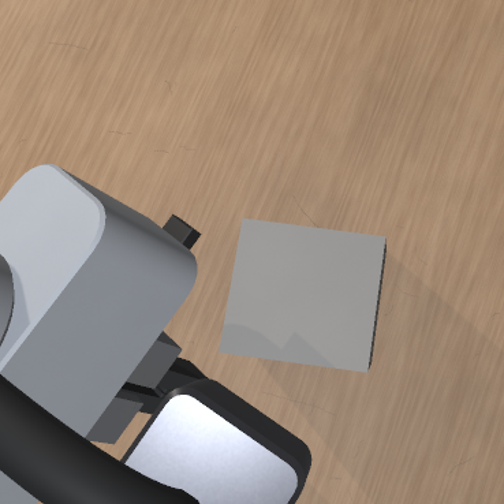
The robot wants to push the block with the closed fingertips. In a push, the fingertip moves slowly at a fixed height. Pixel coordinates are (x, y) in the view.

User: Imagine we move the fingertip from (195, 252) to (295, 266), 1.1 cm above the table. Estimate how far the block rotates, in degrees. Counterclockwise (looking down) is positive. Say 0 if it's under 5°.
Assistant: -26

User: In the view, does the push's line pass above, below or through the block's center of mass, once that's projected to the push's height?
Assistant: Above it

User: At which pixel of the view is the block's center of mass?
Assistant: (311, 295)
